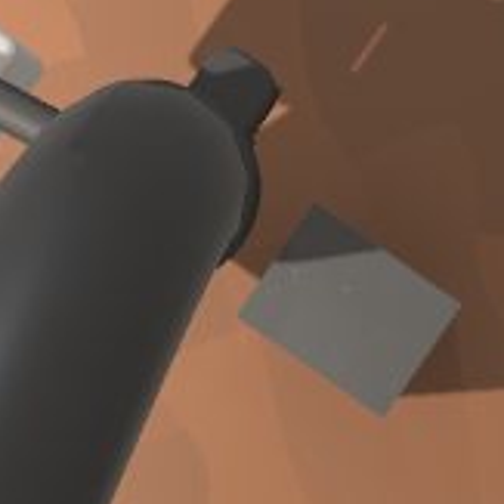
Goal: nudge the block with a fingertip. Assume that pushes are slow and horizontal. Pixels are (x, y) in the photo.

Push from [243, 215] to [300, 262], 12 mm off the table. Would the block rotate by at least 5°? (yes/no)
no

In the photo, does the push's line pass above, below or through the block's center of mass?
Through it

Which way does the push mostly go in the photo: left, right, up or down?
right
